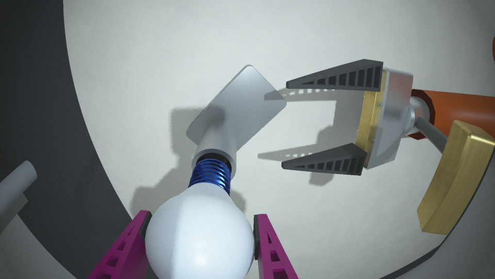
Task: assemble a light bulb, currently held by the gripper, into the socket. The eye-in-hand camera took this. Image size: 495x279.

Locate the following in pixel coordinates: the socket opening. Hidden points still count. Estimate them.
(213, 168)
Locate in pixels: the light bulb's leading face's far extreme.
(209, 187)
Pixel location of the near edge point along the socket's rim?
(216, 153)
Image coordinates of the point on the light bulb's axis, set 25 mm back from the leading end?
(207, 199)
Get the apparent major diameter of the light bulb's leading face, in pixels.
35
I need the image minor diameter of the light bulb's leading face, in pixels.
28
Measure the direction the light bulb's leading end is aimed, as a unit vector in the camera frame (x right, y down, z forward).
[-0.03, -0.43, 0.90]
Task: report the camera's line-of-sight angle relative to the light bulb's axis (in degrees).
36
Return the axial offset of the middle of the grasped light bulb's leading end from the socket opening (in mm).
10.6
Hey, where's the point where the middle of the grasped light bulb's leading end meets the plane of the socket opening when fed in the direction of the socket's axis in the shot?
(213, 165)
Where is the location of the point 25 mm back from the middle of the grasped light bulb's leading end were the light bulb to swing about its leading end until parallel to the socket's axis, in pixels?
(207, 199)
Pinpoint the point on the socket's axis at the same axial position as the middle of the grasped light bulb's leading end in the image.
(211, 177)
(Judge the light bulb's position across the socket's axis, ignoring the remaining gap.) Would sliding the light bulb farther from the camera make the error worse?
No
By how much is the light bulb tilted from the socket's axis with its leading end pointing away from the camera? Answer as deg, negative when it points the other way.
0
